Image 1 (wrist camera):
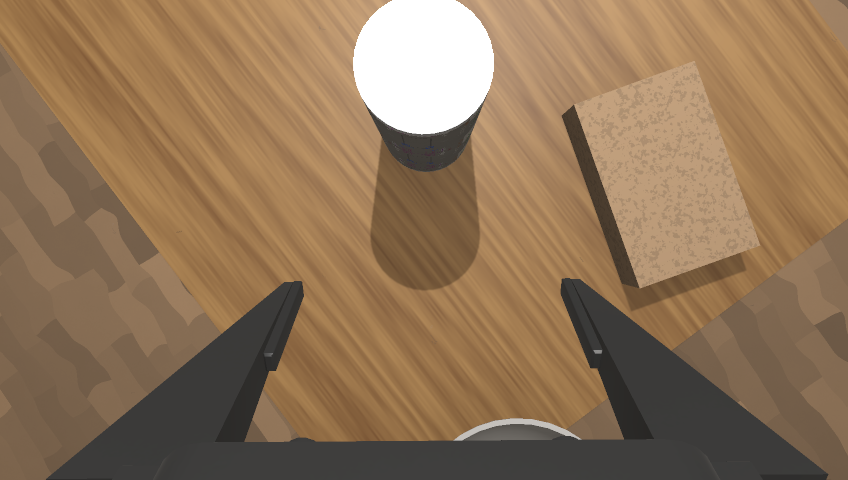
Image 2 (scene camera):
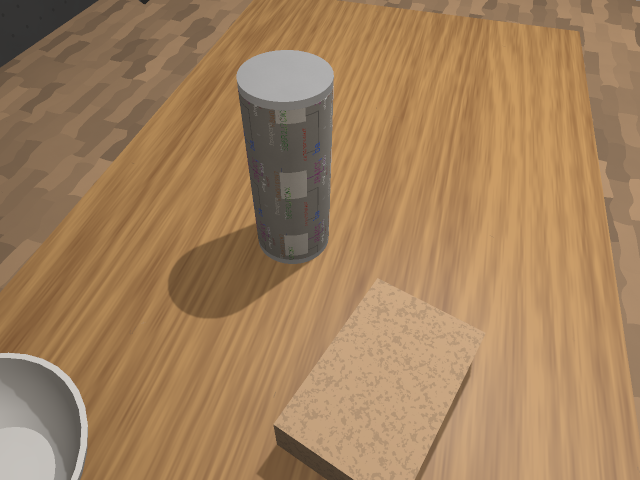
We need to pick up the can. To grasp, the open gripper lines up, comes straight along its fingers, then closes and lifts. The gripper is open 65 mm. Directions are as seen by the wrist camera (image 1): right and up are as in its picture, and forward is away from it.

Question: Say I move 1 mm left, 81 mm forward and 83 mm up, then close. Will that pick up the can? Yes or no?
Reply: Yes

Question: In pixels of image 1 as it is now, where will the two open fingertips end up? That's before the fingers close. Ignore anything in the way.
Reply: (343, 61) and (507, 59)

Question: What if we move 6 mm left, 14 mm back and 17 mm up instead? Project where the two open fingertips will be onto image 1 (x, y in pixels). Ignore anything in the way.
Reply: (265, 218) and (550, 215)

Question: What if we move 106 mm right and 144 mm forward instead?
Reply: (573, 264) and (702, 262)
